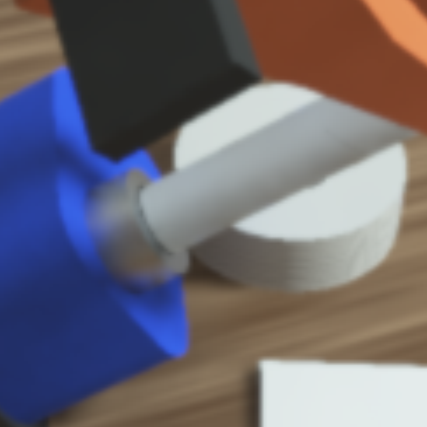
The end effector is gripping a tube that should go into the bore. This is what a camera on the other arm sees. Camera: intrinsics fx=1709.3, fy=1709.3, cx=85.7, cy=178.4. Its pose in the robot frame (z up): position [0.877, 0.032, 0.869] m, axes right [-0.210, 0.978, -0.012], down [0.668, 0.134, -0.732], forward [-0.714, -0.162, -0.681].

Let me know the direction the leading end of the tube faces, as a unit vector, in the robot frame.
[0.21, -0.81, -0.55]

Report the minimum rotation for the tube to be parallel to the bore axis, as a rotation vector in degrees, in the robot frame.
[0, 0, 0]

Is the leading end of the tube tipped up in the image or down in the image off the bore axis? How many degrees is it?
0°

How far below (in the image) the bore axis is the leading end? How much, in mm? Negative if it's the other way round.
0.2

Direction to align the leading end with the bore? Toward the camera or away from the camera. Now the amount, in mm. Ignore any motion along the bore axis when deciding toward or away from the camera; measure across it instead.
0.2 mm toward

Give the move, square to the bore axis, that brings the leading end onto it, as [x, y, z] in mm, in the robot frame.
[0.1, -0.1, 0.2]

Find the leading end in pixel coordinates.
[159, 220]

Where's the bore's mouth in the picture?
[158, 220]

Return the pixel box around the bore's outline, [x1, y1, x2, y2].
[137, 185, 178, 255]

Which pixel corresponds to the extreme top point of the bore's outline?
[141, 186]

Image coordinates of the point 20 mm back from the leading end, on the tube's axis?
[251, 174]

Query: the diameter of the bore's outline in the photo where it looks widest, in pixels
76

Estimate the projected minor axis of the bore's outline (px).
25

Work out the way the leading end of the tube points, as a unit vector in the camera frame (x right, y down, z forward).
[-0.83, 0.43, 0.35]

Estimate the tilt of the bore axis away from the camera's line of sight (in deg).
71

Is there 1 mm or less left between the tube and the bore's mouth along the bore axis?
Yes

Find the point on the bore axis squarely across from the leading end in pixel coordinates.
[159, 219]

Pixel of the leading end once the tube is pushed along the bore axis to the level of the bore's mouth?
[158, 220]
